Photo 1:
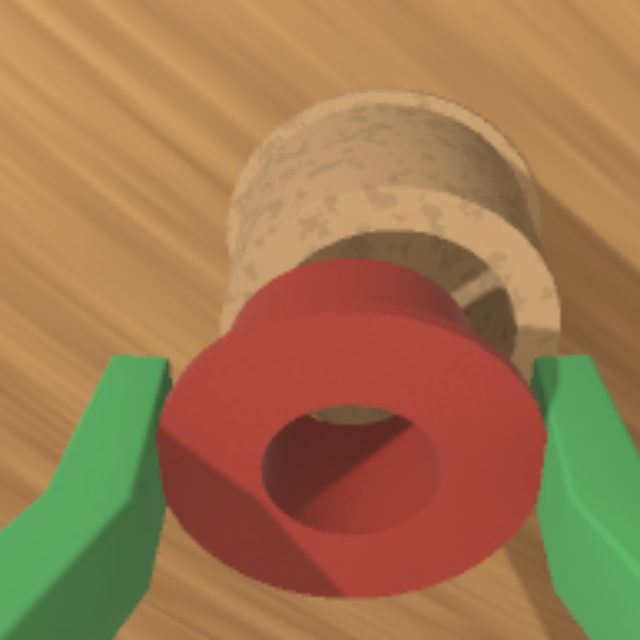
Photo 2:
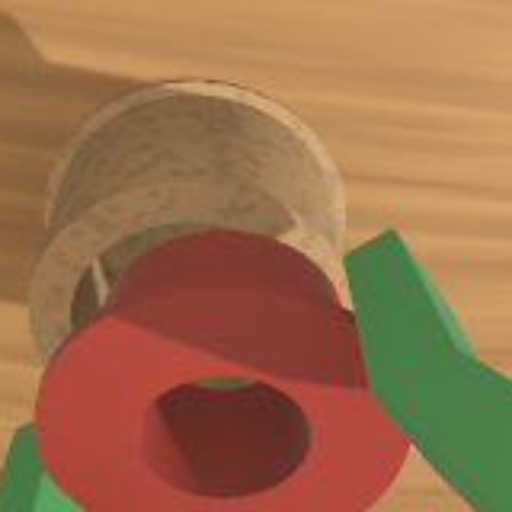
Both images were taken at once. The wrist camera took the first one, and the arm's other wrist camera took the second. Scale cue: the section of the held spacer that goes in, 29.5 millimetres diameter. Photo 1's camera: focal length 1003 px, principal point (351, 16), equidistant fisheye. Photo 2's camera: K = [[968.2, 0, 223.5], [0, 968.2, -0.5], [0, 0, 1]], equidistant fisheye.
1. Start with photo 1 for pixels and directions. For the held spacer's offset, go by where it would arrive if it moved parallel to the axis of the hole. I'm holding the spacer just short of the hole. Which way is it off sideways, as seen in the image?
Left.
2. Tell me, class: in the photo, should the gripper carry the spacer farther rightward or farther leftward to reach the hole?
It should carry it farther rightward.
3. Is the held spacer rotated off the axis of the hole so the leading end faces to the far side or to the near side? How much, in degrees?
0 deg
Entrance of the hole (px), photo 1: (391, 339)
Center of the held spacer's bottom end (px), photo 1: (351, 365)
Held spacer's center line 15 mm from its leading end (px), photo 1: (351, 448)
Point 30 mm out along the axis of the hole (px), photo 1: (401, 510)
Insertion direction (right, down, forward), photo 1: [0.00, -0.28, 0.96]
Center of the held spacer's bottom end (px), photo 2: (222, 333)
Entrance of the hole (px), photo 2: (190, 324)
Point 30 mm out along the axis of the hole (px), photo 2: (185, 496)
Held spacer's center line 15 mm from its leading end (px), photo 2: (223, 415)
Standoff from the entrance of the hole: 5.4 mm
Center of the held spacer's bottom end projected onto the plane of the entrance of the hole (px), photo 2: (222, 307)
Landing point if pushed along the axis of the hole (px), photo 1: (351, 340)
